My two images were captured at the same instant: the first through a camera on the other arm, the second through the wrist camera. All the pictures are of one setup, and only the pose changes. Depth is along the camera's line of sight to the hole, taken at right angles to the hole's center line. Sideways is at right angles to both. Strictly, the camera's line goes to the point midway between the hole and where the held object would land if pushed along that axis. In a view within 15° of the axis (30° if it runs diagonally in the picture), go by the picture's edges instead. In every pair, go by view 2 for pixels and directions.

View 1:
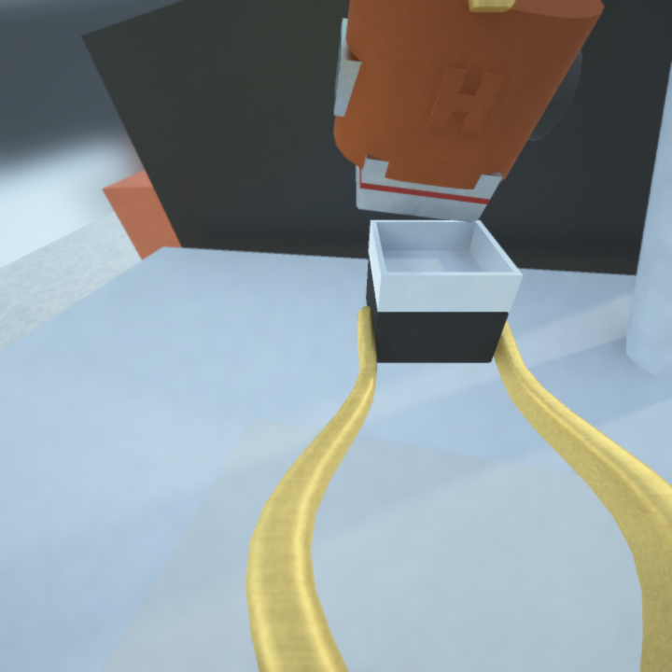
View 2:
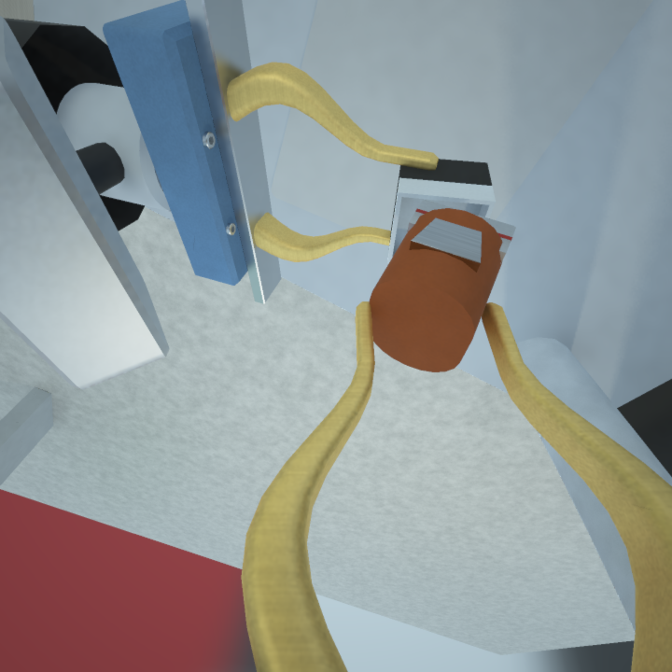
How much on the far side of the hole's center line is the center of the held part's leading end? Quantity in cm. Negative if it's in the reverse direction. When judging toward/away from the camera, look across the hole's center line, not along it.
-0.53
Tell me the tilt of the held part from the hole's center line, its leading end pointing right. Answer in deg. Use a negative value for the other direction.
20.1
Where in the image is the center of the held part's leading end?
[457, 245]
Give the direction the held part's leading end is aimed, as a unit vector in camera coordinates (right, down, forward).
[0.46, -0.76, 0.46]

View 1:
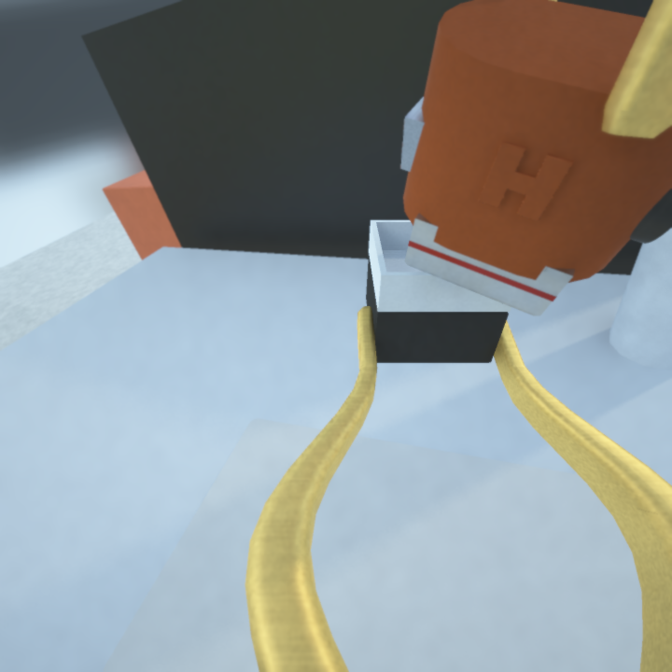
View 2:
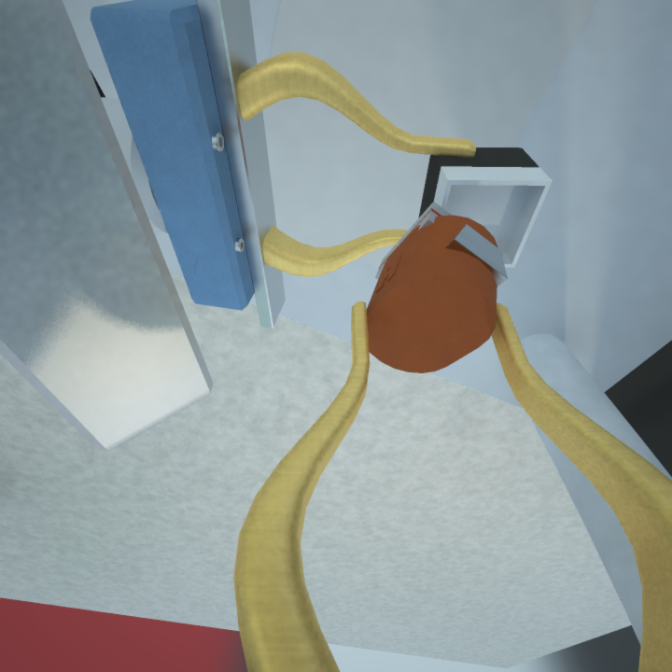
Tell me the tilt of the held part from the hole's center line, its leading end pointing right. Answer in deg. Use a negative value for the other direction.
15.7
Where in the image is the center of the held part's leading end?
[439, 254]
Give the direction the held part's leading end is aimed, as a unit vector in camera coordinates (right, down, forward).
[0.31, -0.70, 0.64]

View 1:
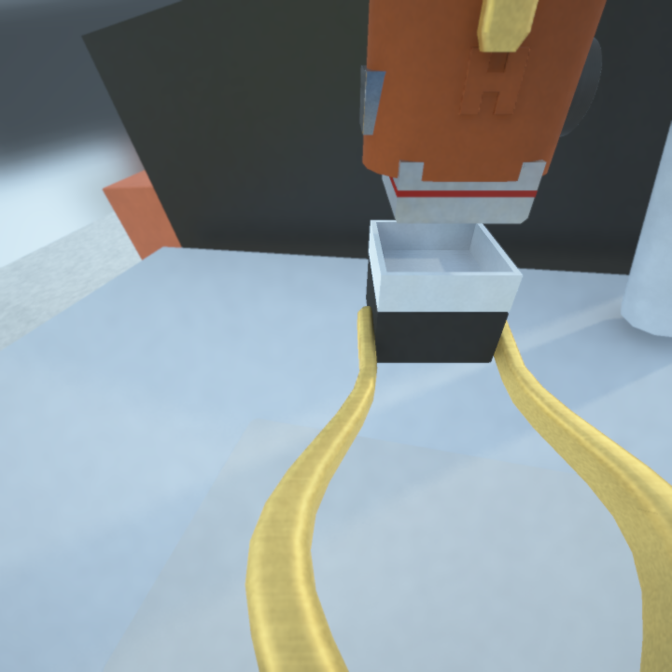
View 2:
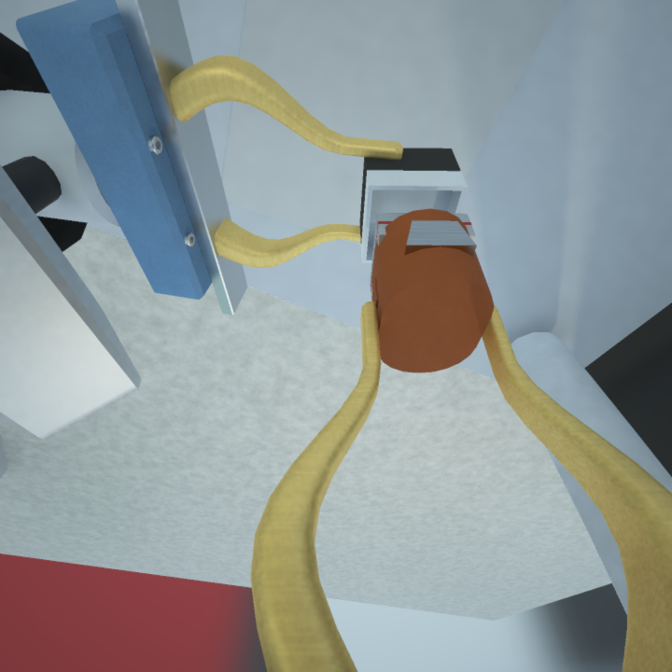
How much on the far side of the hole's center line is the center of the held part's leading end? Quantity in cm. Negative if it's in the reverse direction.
0.00
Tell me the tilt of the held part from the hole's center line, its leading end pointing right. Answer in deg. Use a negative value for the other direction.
0.0
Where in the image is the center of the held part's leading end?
[413, 247]
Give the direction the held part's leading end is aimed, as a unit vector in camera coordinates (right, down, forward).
[0.00, -0.78, 0.63]

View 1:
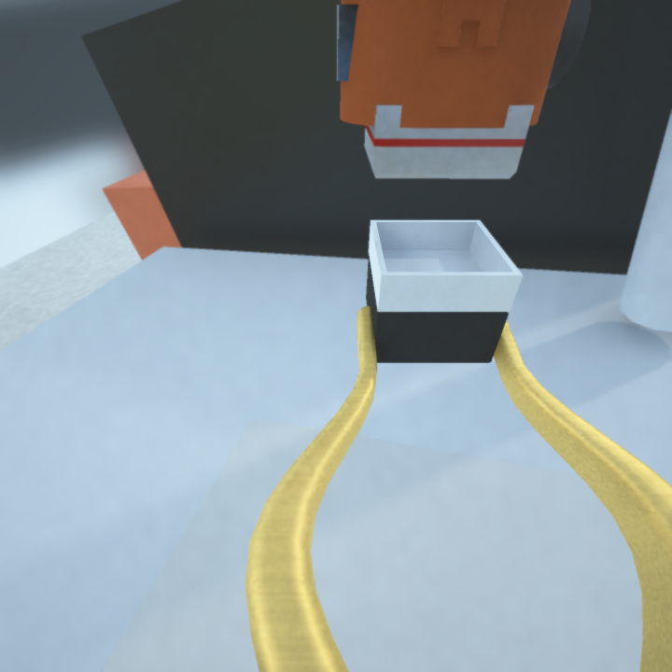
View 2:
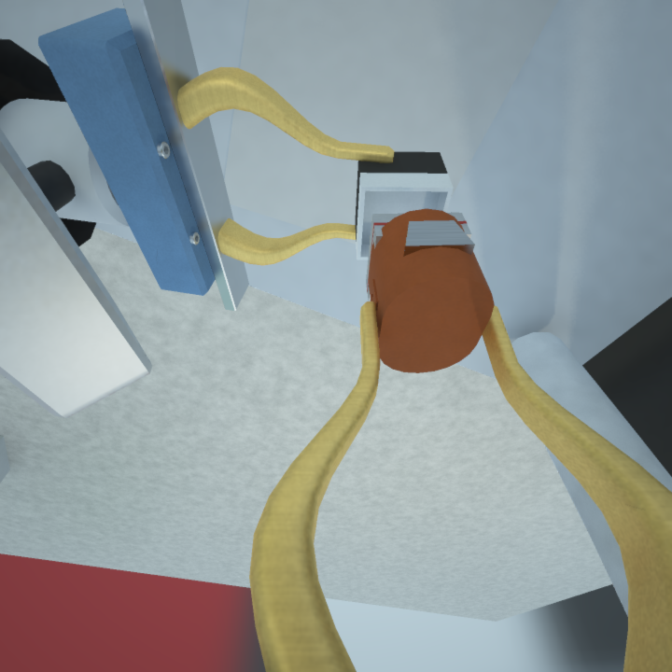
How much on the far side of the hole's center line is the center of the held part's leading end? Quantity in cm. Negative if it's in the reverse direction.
-0.42
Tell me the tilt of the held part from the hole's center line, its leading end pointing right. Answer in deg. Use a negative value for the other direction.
-2.7
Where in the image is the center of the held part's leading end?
[409, 247]
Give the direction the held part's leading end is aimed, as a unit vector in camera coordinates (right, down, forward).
[-0.04, -0.78, 0.63]
